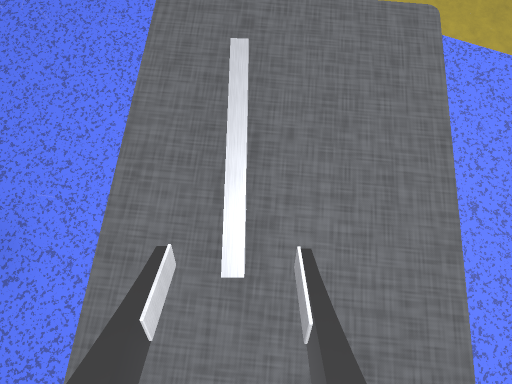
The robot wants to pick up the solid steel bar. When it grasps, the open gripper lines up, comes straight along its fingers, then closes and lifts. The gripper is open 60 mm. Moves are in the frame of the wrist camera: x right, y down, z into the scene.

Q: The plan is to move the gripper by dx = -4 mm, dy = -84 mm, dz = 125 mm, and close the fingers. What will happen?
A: It's held firmly, and lifts cleanly.

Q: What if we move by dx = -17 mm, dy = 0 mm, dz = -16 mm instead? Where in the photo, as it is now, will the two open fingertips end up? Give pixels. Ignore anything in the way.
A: (123, 263) and (261, 265)

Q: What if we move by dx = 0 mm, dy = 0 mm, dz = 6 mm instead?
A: (177, 251) and (293, 254)

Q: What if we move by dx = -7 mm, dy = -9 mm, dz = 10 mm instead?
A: (166, 233) and (278, 235)

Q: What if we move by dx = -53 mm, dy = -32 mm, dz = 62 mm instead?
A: (127, 190) and (210, 191)
